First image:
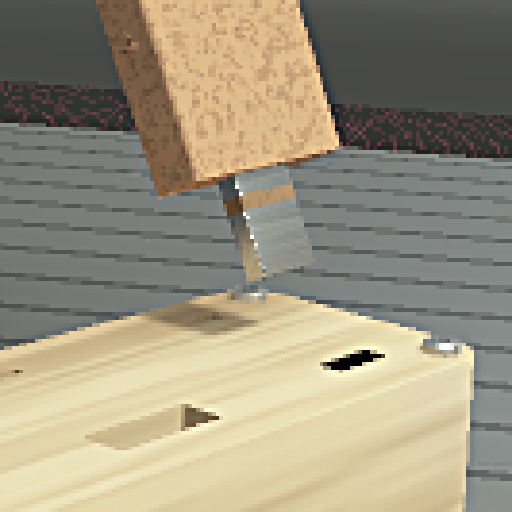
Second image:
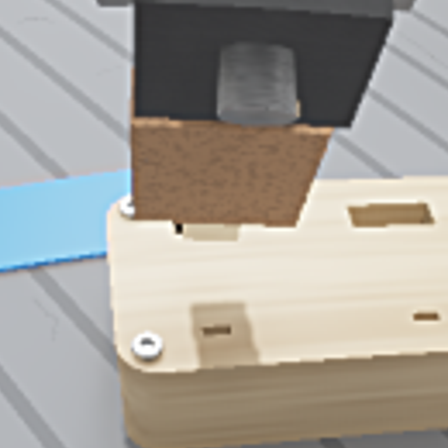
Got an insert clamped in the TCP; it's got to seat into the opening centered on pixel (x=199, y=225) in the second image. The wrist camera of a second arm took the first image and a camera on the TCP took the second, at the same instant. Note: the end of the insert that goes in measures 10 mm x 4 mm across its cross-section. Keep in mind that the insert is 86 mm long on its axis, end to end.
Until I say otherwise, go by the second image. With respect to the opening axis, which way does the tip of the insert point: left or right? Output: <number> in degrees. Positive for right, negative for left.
-3

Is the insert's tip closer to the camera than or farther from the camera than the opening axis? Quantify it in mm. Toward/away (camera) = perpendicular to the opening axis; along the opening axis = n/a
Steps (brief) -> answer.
The second image: tip at (209, 231), opening at (199, 225)
The first image: tip at (282, 272), opening at (353, 360)
Let g be the gap along the axis, d the offset away from the second image's camera, and s the offset to the right in the second image
s ≈ 2.0 mm
In the second image it looks -1.1 mm out along the axis: 0.75 g + 0.66 d = -1.1
In the first image it looks 12.2 mm out along the axis: 0.95 g - 0.22 d - 0.21 s = 12.2
Solving: g = 10.2 mm, d = -13.3 mm
Answer: Closer, 13.3 mm

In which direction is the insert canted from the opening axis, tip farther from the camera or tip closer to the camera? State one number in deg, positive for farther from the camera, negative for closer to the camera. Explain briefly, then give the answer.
If it were straight, the insert would be seen about 48° from end-on
It's seen about 24° from end-on
Its tail end leans 48 - 24 = 24° closer to the camera, so its tip points farther from the camera
Answer: 24
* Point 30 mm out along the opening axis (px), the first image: (361, 149)
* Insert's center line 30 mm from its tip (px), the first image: (220, 70)
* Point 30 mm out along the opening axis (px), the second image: (198, 101)
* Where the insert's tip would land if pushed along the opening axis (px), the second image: (209, 271)
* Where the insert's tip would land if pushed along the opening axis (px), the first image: (280, 340)
